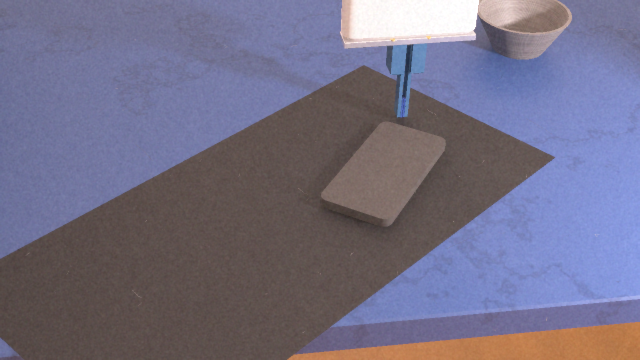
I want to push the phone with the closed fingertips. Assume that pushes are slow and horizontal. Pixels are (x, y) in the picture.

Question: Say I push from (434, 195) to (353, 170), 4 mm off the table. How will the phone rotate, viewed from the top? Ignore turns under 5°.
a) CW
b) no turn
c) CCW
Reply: a
